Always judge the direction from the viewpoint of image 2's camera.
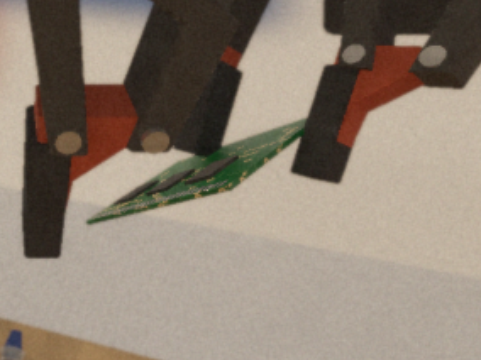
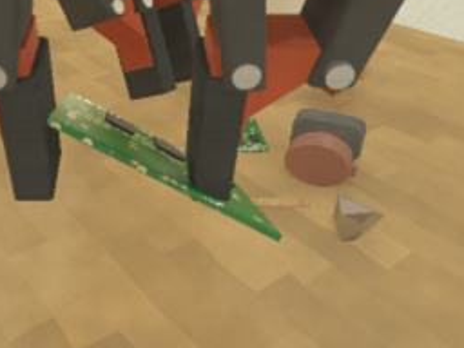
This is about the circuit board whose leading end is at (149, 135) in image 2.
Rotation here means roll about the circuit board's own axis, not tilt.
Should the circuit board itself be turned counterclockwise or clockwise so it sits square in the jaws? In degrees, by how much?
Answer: counterclockwise, 28°
